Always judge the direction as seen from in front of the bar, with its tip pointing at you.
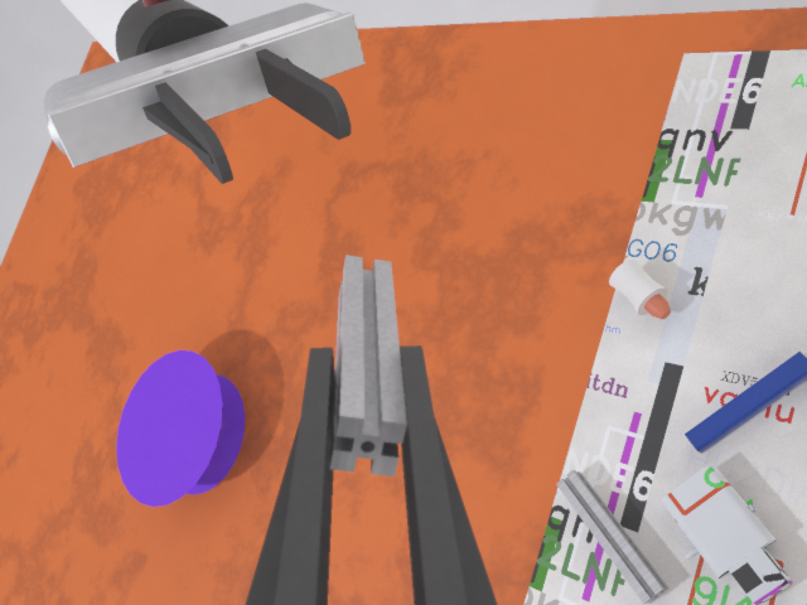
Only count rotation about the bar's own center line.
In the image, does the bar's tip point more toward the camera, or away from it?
Away
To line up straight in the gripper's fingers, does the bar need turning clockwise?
Yes
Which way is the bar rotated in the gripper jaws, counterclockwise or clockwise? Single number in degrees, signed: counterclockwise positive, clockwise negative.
10
